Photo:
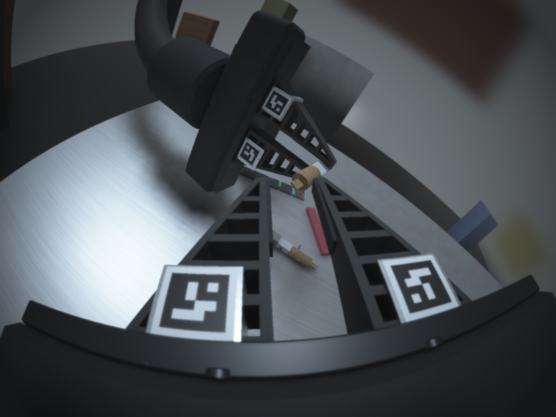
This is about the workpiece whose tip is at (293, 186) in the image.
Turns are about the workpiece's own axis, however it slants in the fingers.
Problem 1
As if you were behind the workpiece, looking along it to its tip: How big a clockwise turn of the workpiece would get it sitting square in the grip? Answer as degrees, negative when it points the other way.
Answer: 12

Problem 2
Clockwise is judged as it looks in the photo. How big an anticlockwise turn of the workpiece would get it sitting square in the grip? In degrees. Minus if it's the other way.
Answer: 12

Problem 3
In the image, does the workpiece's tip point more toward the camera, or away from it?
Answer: Toward
